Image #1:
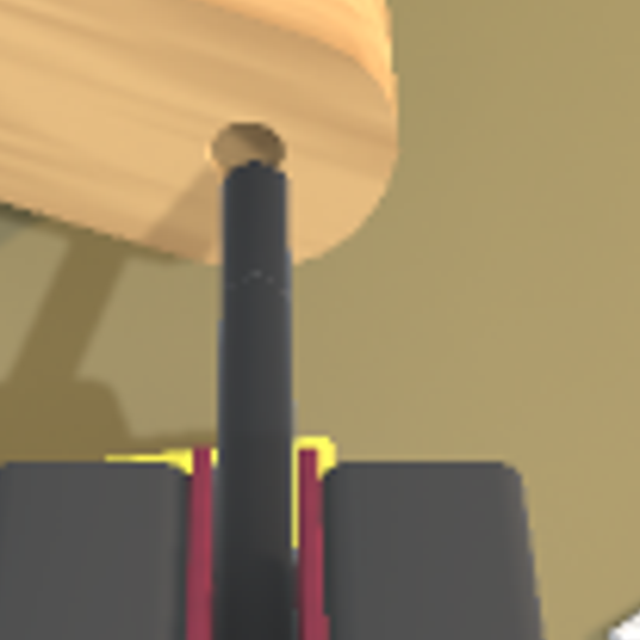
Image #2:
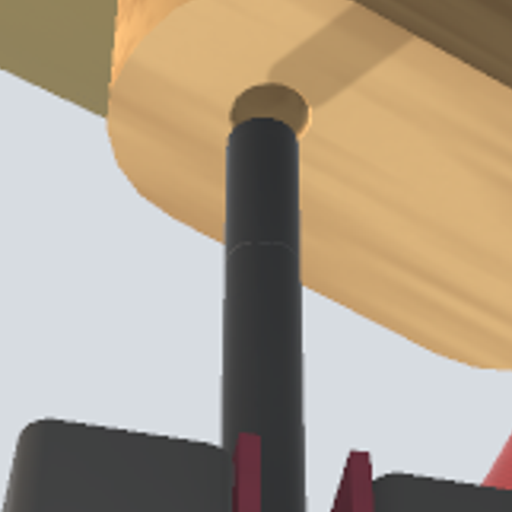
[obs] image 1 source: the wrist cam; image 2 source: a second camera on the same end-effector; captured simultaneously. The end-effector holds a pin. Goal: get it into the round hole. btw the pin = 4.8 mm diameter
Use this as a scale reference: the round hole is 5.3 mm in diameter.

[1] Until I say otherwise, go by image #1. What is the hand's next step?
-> Move the pin 0.6 mm left. Then slide it straight in.
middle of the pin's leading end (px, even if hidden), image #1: (255, 183)
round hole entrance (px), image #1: (246, 152)
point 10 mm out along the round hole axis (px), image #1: (246, 242)
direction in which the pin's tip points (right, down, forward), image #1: [0.01, -0.49, 0.87]
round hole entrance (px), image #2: (270, 116)
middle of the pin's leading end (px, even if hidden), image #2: (262, 141)
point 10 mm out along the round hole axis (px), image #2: (271, 212)
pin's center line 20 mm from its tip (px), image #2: (262, 354)
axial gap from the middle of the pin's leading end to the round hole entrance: 3.3 mm
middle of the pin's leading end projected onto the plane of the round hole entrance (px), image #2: (262, 111)
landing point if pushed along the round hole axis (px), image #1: (255, 155)
